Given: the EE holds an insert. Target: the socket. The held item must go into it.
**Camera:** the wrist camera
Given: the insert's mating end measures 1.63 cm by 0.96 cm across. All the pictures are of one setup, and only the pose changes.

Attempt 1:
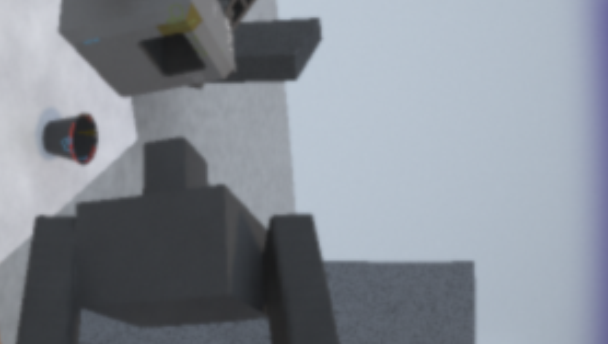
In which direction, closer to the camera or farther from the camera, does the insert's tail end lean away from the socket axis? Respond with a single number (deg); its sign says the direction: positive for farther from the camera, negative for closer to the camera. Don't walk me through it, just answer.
0
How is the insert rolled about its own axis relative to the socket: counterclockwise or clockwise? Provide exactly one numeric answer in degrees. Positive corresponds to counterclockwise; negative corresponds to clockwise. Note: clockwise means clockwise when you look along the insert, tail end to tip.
0
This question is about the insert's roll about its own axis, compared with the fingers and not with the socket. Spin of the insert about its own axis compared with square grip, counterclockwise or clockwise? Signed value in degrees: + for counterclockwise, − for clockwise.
22
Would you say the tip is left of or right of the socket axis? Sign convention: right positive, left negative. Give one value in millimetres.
0.4
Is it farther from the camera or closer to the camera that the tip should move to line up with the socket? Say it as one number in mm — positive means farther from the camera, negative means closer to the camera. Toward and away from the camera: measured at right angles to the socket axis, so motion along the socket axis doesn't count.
0.3
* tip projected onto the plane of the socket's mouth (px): [174, 55]

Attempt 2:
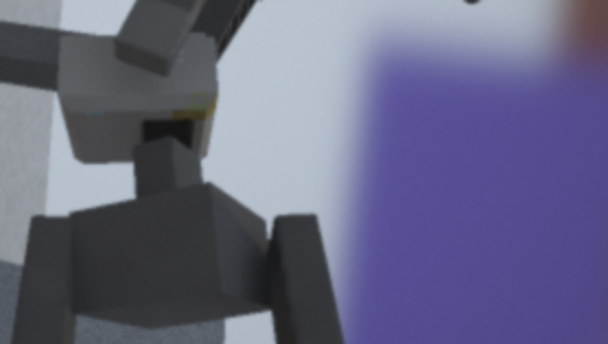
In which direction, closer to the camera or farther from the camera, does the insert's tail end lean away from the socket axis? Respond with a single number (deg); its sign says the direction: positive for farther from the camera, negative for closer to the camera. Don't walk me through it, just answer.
0
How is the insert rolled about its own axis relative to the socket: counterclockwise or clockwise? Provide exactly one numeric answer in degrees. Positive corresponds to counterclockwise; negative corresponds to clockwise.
27
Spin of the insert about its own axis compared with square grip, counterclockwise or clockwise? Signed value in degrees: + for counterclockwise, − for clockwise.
27
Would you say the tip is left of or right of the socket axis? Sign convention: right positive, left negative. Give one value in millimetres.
0.0
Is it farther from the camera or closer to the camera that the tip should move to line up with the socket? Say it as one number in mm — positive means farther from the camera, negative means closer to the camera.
-0.1
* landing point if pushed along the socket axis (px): [166, 137]

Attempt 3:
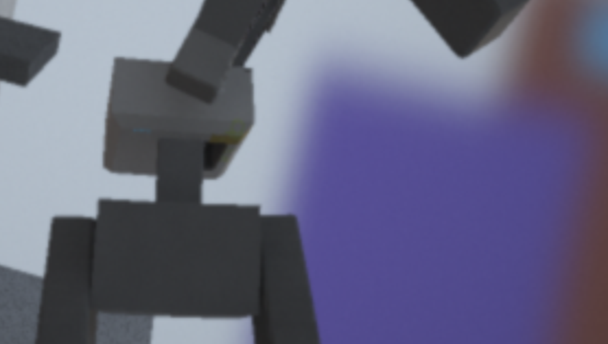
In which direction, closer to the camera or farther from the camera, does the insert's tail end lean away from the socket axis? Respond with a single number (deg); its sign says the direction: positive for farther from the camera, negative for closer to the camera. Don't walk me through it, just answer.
7
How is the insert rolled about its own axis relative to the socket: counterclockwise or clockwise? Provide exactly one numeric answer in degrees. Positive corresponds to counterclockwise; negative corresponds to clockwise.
7
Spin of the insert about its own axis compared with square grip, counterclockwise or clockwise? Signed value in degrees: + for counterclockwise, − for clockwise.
0
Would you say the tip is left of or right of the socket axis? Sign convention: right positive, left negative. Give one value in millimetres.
-4.2
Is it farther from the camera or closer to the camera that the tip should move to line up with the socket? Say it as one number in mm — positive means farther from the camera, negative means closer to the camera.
19.4
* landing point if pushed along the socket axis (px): [180, 123]

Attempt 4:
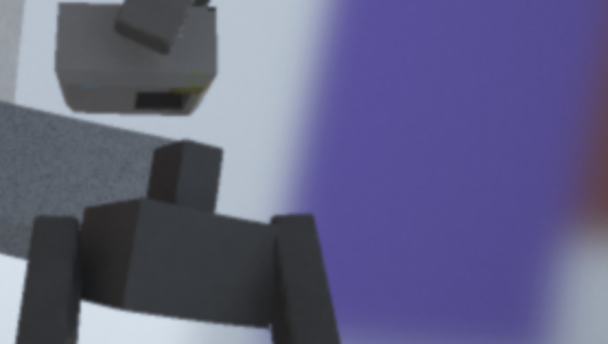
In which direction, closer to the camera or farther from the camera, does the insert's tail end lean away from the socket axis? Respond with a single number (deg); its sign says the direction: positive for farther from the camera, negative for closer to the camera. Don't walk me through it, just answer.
-4
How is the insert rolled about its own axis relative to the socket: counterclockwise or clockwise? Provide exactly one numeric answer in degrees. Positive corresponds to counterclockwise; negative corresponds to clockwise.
-20
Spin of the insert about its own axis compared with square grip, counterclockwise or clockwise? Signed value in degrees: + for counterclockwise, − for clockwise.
-24
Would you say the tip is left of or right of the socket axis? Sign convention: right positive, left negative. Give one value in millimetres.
6.1
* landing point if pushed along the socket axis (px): [188, 99]

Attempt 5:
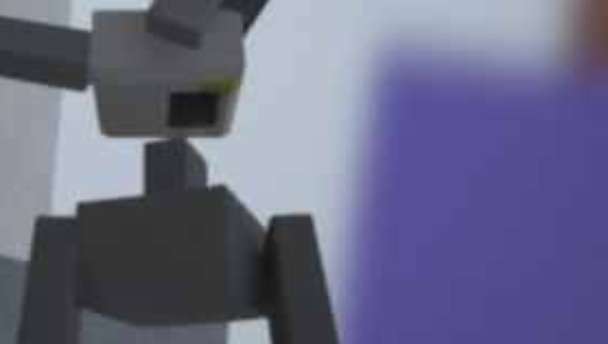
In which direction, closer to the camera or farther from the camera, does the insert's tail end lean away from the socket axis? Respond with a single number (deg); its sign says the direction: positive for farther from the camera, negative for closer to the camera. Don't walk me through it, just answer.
0
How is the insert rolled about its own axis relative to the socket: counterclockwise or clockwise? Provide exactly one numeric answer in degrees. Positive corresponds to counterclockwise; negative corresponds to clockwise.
22
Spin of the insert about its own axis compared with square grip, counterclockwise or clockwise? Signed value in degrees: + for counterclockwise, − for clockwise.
22
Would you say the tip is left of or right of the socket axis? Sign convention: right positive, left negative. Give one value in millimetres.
-4.0
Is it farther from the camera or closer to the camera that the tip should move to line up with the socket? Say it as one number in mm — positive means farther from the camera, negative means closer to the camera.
1.1
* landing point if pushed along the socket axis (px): [175, 109]

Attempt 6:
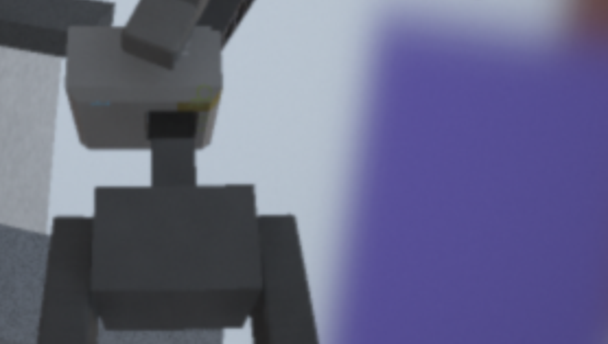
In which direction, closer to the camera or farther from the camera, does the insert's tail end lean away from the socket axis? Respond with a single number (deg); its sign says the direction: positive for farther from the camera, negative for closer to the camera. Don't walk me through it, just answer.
-8
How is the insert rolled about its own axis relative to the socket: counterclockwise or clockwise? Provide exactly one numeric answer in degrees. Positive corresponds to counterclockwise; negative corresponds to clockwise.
1
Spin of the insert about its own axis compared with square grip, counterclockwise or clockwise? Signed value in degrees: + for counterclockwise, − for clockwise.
1
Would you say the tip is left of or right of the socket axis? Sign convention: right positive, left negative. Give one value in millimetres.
0.2
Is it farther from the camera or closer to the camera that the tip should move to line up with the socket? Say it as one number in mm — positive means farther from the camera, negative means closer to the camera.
0.0
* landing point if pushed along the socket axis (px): [172, 126]

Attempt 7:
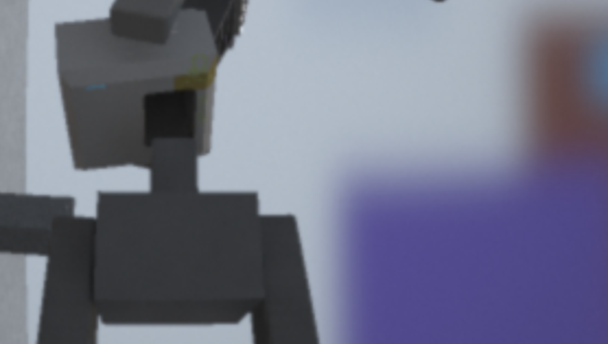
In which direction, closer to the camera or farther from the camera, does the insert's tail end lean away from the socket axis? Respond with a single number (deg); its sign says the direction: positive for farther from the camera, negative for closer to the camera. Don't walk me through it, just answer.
13
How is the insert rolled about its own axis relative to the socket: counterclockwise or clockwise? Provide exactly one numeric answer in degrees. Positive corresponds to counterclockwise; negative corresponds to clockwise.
-1
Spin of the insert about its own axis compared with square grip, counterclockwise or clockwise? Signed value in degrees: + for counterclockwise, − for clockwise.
-1
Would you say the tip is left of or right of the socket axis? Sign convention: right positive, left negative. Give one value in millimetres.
-0.8
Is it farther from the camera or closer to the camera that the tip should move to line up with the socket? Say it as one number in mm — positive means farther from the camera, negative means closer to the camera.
-5.9
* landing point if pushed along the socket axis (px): [169, 135]

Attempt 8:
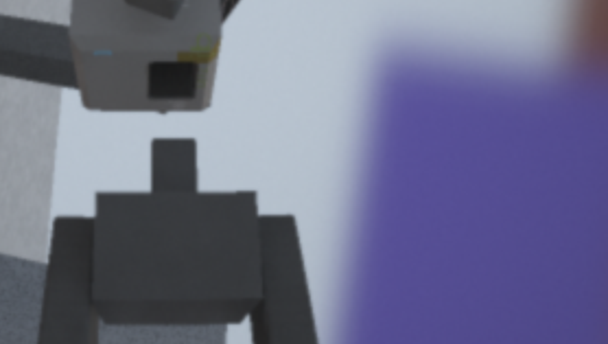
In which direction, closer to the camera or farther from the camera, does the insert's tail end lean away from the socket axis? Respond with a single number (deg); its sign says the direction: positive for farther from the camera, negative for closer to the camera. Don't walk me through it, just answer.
0
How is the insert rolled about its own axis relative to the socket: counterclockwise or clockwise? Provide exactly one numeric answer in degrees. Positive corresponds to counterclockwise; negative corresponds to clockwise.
0
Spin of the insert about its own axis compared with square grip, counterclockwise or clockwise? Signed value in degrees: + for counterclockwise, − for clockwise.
0
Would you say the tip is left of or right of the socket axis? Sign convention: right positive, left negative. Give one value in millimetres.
0.0
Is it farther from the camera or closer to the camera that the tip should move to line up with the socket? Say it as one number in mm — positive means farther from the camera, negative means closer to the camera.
0.0
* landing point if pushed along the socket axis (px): [171, 81]
